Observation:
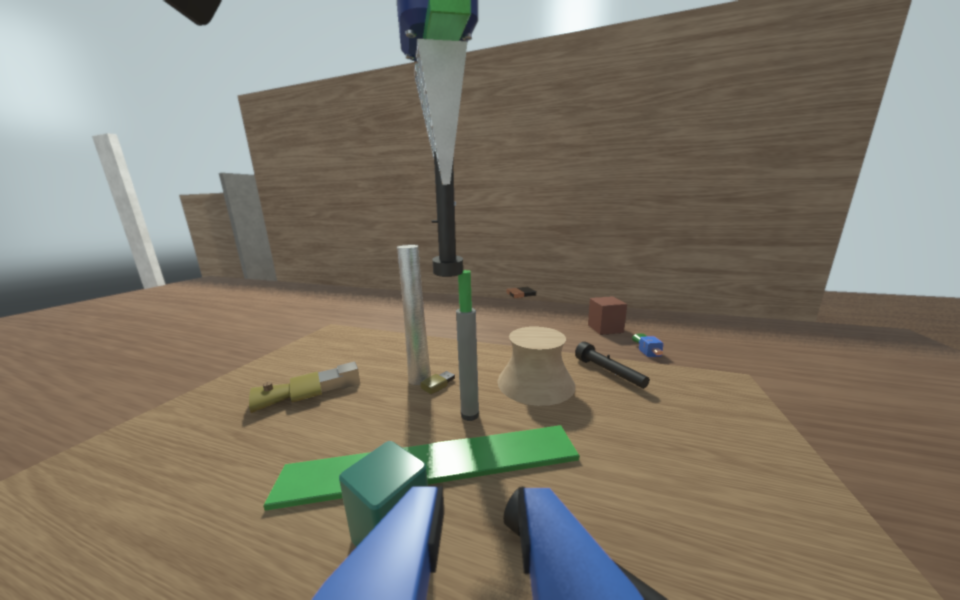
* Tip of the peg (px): (464, 271)
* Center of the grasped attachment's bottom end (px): (448, 272)
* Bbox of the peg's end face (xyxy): [457, 270, 470, 272]
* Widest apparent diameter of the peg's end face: 13 px
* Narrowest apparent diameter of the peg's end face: 3 px
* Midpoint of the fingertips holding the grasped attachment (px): (444, 183)
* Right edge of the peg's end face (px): (470, 271)
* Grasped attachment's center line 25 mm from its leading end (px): (446, 235)
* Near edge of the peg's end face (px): (464, 272)
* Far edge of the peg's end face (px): (464, 270)
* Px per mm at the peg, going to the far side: 0.3
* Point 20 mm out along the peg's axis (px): (463, 242)
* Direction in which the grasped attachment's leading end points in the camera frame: [0.00, 0.92, 0.39]
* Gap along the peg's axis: 1.1 mm
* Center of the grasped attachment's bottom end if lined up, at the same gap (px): (464, 270)
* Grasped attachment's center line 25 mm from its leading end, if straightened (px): (446, 234)
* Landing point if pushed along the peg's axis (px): (448, 273)
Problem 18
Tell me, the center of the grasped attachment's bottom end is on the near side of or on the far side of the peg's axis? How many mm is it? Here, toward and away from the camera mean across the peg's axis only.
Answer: Unclear from this view: probably between 17.0 mm to the near side and 2.0 mm to the near side. I'd look again from closer, or from another side.
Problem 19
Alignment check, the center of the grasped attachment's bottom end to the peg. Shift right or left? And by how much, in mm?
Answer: 10.9 mm right
